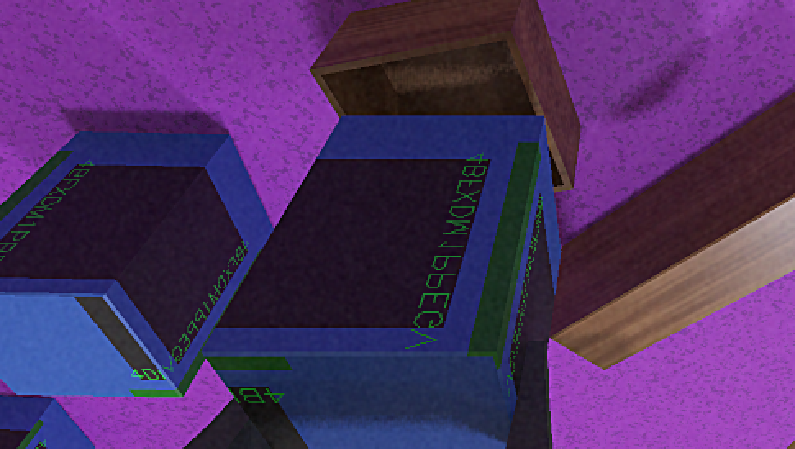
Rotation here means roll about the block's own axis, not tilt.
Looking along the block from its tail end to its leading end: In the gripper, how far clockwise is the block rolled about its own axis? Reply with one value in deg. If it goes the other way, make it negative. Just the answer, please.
0
